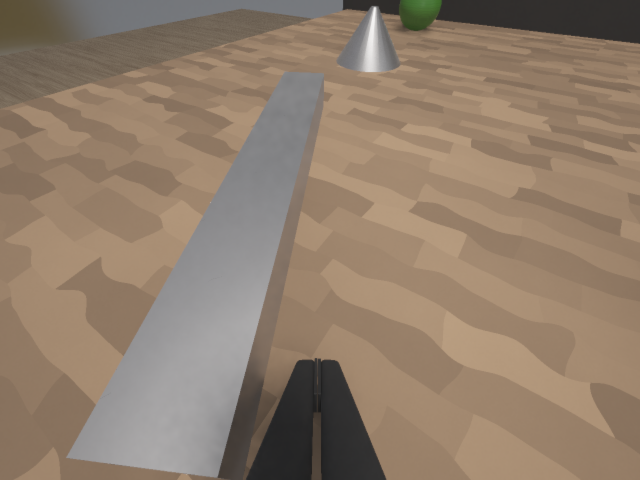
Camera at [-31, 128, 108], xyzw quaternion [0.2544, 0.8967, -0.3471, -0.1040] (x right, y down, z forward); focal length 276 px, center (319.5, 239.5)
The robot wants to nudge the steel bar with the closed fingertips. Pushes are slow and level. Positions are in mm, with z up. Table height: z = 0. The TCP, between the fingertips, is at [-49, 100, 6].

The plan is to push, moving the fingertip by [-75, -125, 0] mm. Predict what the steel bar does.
It slides along with almost no turn.

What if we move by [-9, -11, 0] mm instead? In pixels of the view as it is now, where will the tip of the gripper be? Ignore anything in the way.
[322, 328]
